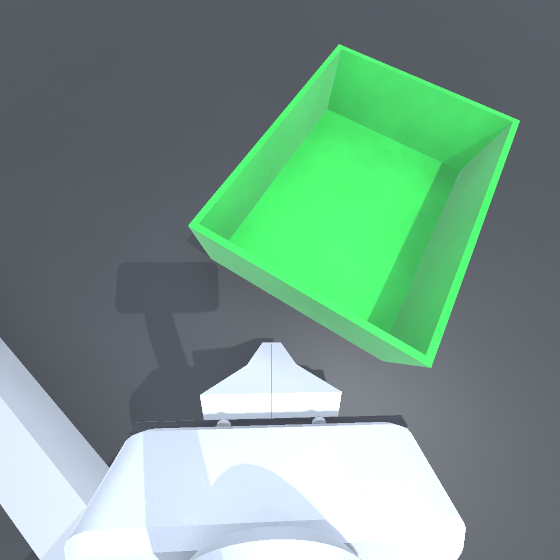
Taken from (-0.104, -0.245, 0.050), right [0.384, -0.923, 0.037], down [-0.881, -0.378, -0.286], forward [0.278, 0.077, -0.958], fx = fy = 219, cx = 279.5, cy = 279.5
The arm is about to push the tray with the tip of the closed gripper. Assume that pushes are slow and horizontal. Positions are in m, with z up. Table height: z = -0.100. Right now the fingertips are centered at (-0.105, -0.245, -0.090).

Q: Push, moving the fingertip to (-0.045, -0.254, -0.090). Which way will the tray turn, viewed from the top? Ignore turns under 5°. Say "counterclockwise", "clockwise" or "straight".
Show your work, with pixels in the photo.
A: The push goes from (271, 347) to (318, 268).
In the photo, it goes mostly up.
The center of mass is at (355, 199). Projected to the push's height, it's at (352, 204).
The push's line passes through the center of mass.
Pushing up, through the center of mass, slides it with almost no turn.
Answer: straight

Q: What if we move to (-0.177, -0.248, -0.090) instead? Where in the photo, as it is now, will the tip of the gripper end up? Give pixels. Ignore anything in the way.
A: (223, 482)
